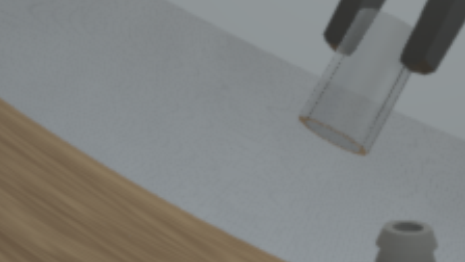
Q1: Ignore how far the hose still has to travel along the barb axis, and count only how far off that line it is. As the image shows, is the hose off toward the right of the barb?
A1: No

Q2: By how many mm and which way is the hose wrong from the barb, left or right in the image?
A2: 18.8 mm left

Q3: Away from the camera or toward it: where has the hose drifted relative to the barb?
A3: Away from it

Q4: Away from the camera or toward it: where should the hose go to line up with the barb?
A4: Toward it

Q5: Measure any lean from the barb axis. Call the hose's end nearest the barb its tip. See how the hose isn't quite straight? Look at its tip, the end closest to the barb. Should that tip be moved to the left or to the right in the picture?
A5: Right

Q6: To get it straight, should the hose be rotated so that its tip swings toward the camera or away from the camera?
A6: Away from the camera

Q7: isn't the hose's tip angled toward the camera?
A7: yes
